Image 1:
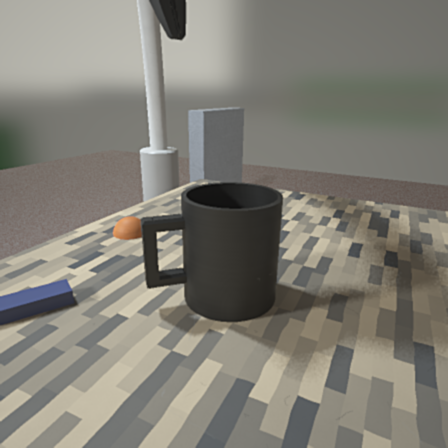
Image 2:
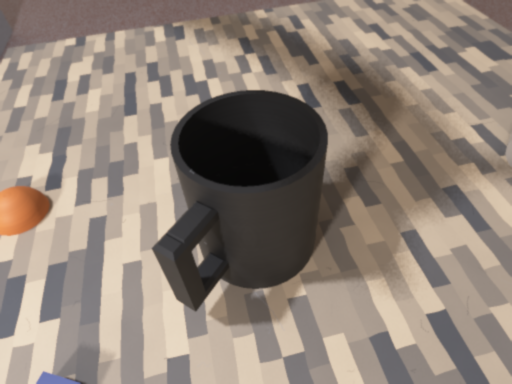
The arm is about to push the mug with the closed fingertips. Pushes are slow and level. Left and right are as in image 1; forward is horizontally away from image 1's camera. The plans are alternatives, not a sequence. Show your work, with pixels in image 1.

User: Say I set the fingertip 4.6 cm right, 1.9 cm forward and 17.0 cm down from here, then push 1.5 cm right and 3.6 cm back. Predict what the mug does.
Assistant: Center of mass: [222, 254]
Path: [235, 249] to [255, 268]
Looking along the push, its line passes 3.4 cm left of the center of mass.
Pushing on the left turns it clockwise.
Answer: It slides, and turns clockwise by about 20° (seen from above).

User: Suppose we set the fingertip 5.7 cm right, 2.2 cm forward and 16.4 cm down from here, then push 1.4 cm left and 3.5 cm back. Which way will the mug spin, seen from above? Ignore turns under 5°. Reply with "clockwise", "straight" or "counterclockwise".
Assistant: Center of mass: [222, 254]
Path: [248, 242] to [234, 259]
Looking along the push, its line passes 0.1 cm right of the center of mass.
That leaves almost no lever to turn it.
Answer: straight
